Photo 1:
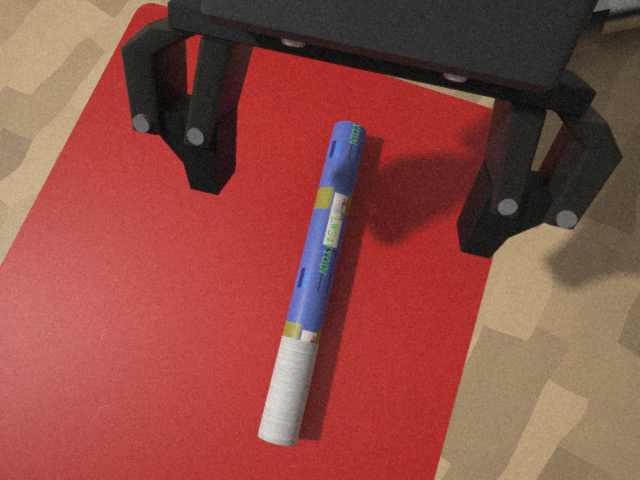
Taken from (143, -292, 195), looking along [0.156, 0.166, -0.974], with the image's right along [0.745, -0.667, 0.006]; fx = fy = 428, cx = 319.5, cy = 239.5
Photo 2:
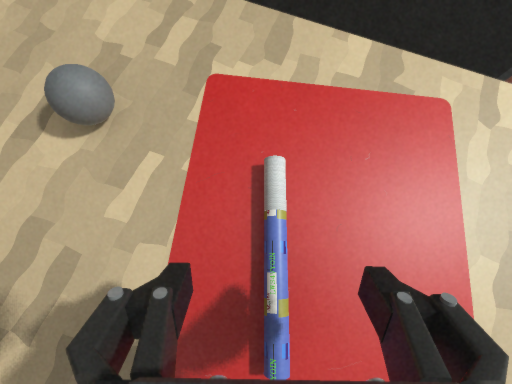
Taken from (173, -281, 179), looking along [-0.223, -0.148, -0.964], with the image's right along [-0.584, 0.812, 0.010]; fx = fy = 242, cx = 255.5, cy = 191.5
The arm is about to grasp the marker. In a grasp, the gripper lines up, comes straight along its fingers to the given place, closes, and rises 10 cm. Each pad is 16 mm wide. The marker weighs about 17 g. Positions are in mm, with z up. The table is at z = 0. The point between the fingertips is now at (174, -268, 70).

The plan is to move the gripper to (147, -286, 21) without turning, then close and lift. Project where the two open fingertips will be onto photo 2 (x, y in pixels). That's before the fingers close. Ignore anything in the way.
(215, 220) and (324, 222)

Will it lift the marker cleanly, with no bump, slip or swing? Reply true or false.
false

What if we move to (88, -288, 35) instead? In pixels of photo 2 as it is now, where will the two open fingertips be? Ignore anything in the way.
(265, 141) and (375, 143)

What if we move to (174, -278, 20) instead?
(199, 262) and (314, 264)

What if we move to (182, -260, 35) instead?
(209, 294) and (339, 297)

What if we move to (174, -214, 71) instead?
(299, 364) and (484, 367)
